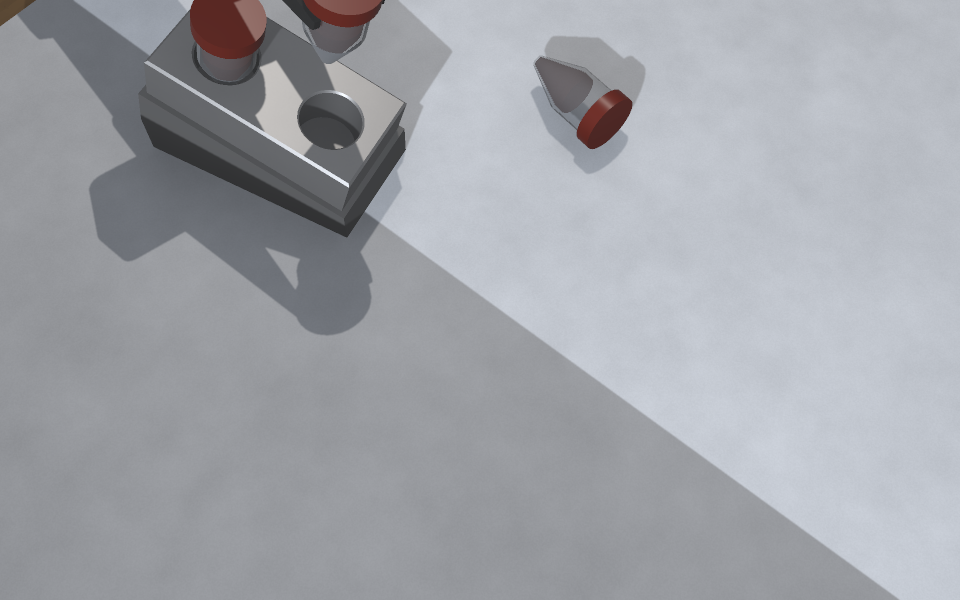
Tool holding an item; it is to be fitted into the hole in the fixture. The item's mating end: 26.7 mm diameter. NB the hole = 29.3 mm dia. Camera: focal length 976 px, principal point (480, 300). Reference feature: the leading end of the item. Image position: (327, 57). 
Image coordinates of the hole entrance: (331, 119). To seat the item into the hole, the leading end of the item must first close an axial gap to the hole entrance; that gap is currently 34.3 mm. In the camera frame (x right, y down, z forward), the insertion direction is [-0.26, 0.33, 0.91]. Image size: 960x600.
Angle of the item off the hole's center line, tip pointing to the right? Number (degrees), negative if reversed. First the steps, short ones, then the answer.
Tip at (327, 57)
30 mm back along its center line: (336, 16)
If it were straight, that would be at (336, 16)
The difference has a component of 0.0 px to the left
At about 2.53 px/mm, that's 0.0 / 2.53 = 0.0 mm
Its tail end leans asin(0.0 / 30) = 0° that way
So: 0
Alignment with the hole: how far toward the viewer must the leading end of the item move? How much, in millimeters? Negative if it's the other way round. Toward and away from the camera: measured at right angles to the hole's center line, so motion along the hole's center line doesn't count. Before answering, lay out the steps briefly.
Tip at (327, 57), hole at (331, 119)
Gap along the axis ≈ 34.3 mm
Pushed straight in, it lands at (319, 98)
Its miss has a component of 17.8 px away from the viewer
Scale that way ≈ 1.88 px/mm
Offset = 17.8 / 1.88 = 9.5 mm
So: 9.5
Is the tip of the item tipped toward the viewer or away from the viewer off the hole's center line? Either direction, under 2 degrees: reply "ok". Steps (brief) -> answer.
Tip at (327, 57)
30 mm back along its center line: (336, 16)
If it were straight, that would be at (336, 16)
The difference has a component of 0.0 px toward the viewer
At about 2.06 px/mm, that's 0.0 / 2.06 = 0.0 mm
Its tail end leans asin(0.0 / 30) = 0° that way
So: ok
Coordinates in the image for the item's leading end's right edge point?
(335, 59)
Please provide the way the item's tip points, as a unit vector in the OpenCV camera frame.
[-0.26, 0.33, 0.91]
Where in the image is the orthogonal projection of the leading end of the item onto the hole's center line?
(340, 80)
